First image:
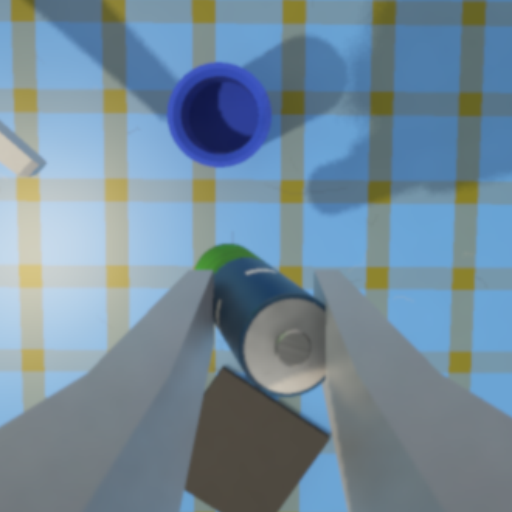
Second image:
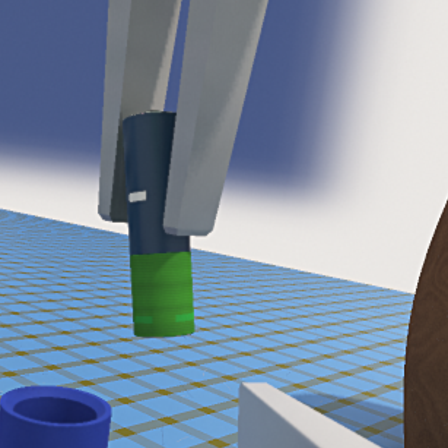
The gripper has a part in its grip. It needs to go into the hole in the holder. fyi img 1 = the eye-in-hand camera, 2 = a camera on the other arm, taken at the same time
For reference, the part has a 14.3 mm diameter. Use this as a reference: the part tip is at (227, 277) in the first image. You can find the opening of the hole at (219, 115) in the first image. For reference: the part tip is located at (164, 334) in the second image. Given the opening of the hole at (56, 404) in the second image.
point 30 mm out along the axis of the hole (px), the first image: (209, 111)
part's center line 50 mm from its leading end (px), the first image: (291, 346)
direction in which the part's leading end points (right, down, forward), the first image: [-0.22, -0.08, 0.97]
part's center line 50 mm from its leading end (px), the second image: (153, 117)
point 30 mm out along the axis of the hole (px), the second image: (71, 257)
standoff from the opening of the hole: 11.0 mm
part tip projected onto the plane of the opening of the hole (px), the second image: (158, 379)
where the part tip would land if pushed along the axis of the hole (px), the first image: (229, 266)
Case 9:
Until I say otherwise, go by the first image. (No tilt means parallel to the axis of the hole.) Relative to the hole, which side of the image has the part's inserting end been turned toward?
Left
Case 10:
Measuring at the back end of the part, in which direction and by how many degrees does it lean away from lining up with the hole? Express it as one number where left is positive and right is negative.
-12°
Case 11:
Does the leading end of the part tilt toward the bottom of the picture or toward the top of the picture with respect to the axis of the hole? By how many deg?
down, 1°
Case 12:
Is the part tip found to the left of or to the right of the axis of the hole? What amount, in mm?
right, 2.0 mm
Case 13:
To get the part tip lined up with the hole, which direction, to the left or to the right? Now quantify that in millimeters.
left, 2.0 mm
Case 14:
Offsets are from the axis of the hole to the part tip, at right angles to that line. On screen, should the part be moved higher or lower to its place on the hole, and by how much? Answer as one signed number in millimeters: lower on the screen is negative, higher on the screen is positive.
+33.4 mm
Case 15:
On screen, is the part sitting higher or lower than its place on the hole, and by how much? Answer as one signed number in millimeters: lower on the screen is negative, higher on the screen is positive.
-33.4 mm
